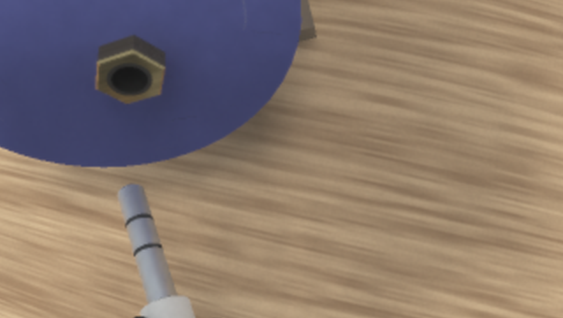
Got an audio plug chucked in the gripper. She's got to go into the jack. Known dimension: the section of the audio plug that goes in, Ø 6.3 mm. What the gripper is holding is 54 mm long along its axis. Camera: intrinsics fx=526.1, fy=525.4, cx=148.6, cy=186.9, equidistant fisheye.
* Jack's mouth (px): (129, 79)
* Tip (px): (129, 189)
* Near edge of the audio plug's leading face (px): (129, 183)
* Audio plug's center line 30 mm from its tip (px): (165, 307)
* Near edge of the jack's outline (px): (130, 66)
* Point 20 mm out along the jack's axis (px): (124, 169)
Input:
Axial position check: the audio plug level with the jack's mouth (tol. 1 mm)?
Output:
Yes
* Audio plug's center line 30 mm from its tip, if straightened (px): (124, 312)
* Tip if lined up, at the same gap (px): (129, 83)
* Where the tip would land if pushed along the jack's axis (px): (129, 185)
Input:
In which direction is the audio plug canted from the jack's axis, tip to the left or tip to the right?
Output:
Left
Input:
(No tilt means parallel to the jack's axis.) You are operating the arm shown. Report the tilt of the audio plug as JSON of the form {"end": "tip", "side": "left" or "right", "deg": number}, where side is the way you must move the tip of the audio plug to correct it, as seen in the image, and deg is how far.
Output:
{"end": "tip", "side": "right", "deg": 15.7}
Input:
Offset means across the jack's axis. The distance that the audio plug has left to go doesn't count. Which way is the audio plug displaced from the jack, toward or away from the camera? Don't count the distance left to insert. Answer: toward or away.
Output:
away
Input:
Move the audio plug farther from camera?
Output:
No
